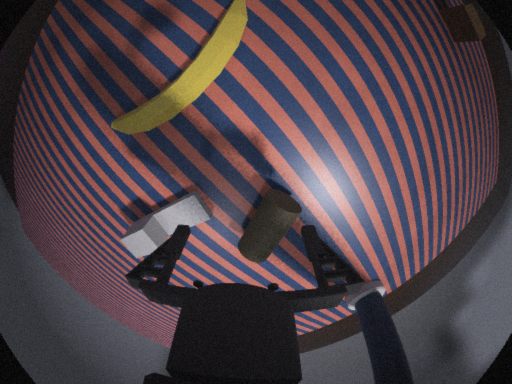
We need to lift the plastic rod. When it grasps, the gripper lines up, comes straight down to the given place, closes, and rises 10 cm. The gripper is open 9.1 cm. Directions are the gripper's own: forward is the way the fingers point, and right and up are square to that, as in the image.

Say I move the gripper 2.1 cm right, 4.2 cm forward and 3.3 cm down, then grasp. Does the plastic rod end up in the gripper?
Yes

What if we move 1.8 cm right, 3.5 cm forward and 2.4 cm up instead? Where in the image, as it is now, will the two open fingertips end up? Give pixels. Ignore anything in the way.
(215, 184) and (314, 184)

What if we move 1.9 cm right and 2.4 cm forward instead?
(217, 213) and (315, 212)

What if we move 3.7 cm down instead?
(198, 258) and (295, 259)
